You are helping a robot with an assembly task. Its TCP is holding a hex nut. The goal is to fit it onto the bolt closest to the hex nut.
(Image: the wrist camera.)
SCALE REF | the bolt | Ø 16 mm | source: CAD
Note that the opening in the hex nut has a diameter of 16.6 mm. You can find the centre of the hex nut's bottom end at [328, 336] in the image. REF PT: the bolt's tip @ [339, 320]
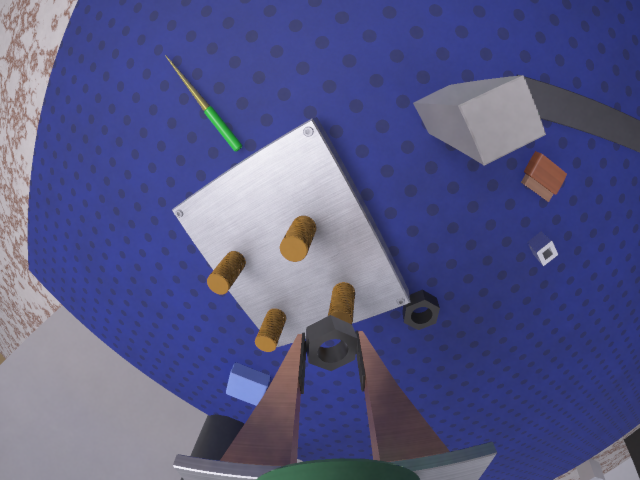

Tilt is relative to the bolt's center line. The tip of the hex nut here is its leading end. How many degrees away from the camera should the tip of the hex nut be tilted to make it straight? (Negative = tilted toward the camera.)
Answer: -8°

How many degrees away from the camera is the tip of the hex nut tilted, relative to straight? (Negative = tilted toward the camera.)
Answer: 8°

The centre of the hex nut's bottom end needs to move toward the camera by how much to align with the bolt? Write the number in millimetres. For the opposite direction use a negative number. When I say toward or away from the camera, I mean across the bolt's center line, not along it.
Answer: -1

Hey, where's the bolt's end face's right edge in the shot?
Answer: [351, 322]

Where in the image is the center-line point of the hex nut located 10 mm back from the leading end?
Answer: [331, 347]

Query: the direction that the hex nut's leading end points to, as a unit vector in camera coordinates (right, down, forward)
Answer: [-0.15, -0.33, 0.93]

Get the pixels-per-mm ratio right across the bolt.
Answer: 1.7

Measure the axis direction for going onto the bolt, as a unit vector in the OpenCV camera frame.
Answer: [0.14, -0.43, 0.89]

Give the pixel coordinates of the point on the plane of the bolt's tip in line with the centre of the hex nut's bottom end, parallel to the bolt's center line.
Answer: [331, 318]

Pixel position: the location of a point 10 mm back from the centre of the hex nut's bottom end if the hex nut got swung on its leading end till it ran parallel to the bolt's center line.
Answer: [326, 348]
